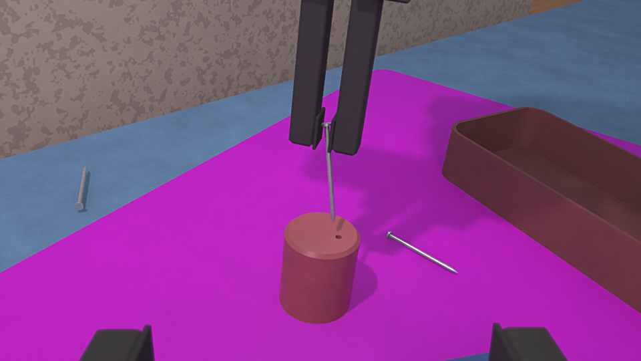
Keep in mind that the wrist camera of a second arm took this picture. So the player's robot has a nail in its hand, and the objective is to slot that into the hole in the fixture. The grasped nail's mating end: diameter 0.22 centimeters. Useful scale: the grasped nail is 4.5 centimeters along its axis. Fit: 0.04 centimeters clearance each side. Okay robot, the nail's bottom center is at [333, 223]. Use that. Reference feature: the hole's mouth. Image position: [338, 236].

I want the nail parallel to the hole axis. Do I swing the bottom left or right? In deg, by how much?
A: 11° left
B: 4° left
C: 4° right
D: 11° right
A
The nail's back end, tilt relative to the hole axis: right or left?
left
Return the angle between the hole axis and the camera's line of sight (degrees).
54°
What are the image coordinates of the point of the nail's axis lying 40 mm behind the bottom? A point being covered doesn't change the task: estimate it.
[327, 135]
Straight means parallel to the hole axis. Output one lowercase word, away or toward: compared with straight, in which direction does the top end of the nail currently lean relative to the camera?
away
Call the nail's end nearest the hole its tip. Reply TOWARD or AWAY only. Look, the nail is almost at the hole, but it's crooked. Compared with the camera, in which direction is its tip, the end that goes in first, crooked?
TOWARD
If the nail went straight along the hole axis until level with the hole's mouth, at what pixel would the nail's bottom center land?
[331, 235]
